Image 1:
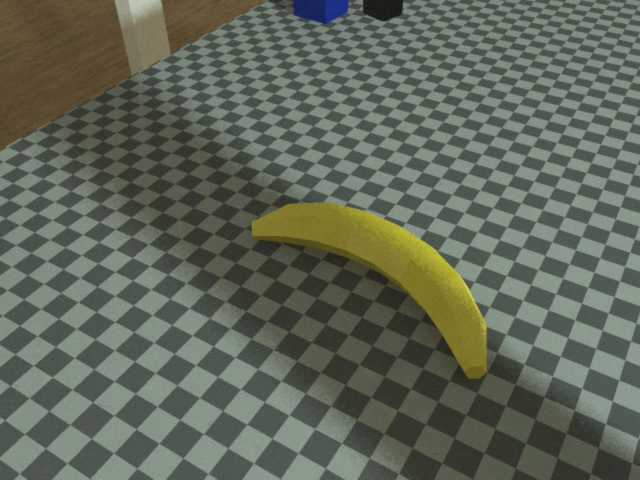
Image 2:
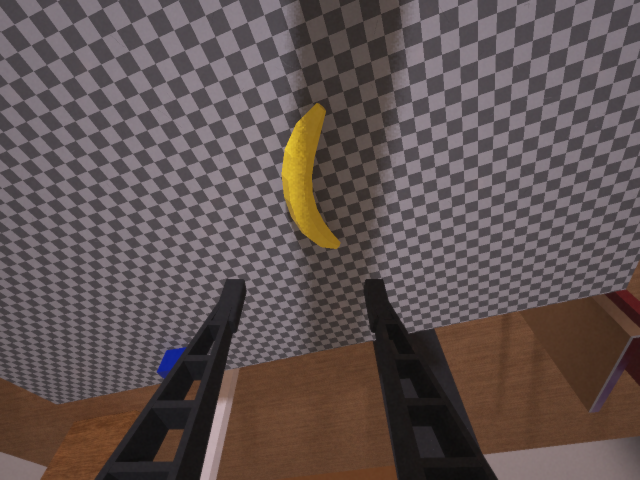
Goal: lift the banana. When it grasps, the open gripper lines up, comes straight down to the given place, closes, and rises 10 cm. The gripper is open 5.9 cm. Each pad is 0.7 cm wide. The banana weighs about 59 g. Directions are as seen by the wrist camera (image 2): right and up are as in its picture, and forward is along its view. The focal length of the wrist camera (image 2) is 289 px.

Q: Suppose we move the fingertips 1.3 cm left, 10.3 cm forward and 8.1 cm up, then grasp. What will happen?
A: The fingers miss it, and close on air.
